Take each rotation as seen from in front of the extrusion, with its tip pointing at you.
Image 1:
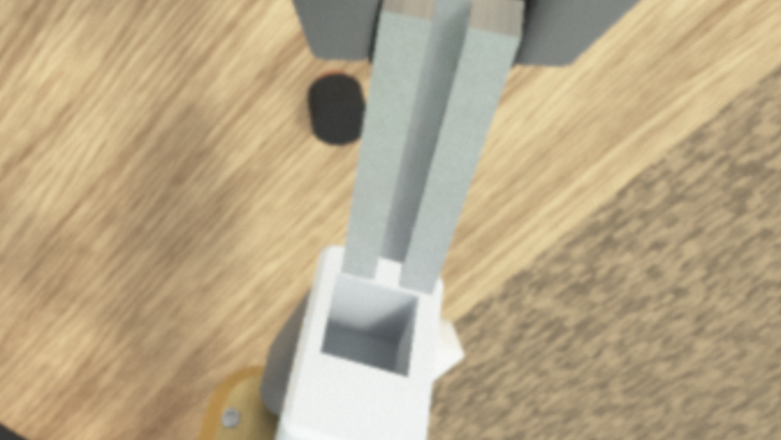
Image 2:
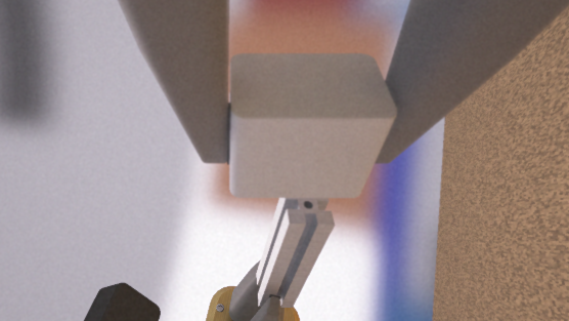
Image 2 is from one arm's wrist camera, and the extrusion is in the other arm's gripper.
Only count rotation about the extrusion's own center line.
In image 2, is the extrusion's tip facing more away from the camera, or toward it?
toward
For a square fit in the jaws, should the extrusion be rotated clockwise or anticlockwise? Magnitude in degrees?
clockwise, 13 degrees
